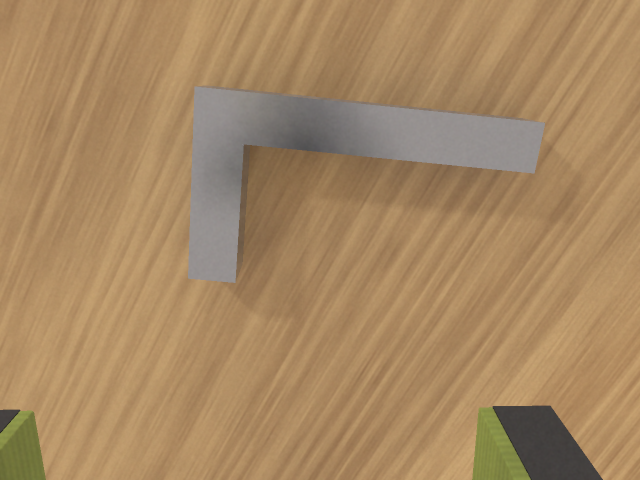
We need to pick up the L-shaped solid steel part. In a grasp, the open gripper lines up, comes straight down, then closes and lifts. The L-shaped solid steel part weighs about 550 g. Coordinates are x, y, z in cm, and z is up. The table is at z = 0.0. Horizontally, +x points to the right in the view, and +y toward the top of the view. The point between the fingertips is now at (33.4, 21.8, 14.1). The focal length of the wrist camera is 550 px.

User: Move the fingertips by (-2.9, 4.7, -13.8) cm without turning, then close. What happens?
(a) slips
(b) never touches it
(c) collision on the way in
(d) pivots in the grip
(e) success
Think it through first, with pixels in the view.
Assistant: Open fingertips: (120, 113) and (309, 112)
Their height above the table: 0.3 cm
Way in: a finger hits the L-shaped solid steel part at (310, 98).
Answer: c

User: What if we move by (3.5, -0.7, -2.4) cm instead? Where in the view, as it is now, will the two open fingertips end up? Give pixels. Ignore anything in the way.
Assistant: (263, 407) and (601, 404)

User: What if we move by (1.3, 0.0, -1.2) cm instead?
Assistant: (139, 412) and (522, 409)

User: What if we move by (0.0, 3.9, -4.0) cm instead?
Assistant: (104, 179) and (437, 178)

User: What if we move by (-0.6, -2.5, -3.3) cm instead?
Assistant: (96, 450) and (402, 448)
